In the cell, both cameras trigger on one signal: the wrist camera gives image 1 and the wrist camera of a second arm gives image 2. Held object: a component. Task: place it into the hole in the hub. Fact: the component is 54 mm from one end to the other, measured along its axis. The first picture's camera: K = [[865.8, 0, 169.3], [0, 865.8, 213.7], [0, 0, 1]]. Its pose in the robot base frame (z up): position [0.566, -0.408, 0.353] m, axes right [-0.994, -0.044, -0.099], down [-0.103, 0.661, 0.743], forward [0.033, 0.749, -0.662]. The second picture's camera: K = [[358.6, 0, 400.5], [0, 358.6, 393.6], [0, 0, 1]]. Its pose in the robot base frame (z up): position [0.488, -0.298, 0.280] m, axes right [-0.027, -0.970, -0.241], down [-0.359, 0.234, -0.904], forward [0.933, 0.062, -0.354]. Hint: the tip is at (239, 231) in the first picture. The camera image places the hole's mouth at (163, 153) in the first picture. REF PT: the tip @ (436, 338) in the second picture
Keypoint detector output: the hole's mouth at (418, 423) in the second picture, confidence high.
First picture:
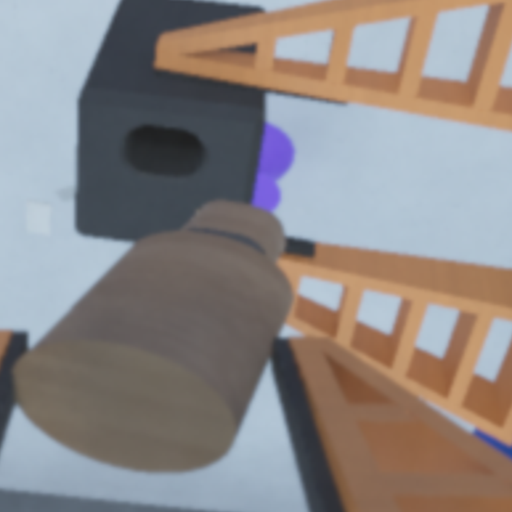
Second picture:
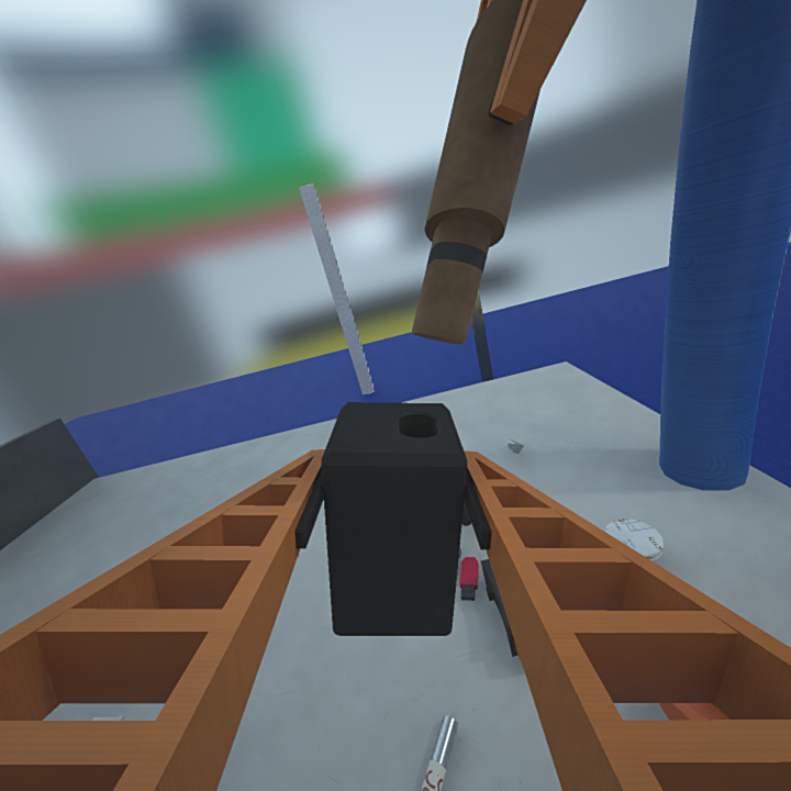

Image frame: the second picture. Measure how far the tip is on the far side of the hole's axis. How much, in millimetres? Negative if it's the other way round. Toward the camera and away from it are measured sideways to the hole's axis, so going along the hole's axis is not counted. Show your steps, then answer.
The second picture: tip at (436, 338), hole at (418, 423)
The first picture: tip at (239, 231), hole at (163, 153)
Let g be the gap along the axis, d the offset away from the second picture's camera, and s the offset to the right in the second picture
s ≈ 3.5 mm
In the second picture it looks 17.3 mm out along the axis: 0.91 g + 0.42 d - 0.01 s = 17.3
In the first picture it looks 14.4 mm across the axis (right is positive): -1.0 d - 0.01 s = 14.4
Solving: g = 25.7 mm, d = -14.4 mm
Final answer: -14.4

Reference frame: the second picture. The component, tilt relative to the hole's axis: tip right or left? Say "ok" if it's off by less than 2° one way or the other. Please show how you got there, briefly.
Tip at (436, 338)
50 mm back along its center line: (499, 77)
If it were straight, that would be at (453, 20)
The difference has a component of 55.7 px right
At about 5.89 px/mm, that's 55.7 / 5.89 = 9.5 mm
Its rear end leans asin(9.5 / 50) = 11° that way, so its tip points left
Final answer: Left

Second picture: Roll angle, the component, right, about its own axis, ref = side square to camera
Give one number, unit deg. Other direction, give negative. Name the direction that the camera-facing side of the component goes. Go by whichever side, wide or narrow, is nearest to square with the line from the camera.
11

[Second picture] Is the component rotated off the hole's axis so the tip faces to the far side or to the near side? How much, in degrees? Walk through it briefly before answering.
If it were straight, the component would be seen about 79° from end-on
It's seen about 93° from end-on
Its rear end leans 93 - 79 = 14° to the far side, so its tip points to the near side
Final answer: 14° to the near side

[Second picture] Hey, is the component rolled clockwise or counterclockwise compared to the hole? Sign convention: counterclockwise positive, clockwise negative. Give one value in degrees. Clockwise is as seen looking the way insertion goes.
4

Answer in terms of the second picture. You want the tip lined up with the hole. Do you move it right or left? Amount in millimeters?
3.5 mm left

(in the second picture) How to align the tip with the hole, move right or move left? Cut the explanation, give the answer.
Left
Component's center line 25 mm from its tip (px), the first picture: (196, 294)
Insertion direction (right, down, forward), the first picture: [0.10, -0.55, 0.83]
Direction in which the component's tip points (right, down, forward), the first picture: [0.30, -0.32, 0.90]
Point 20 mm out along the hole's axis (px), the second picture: (420, 349)
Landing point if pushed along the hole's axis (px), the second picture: (431, 450)
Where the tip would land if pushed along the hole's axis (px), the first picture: (243, 153)

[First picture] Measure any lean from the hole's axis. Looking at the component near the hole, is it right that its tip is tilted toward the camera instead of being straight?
No

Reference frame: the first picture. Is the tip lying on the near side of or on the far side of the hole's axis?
Near side
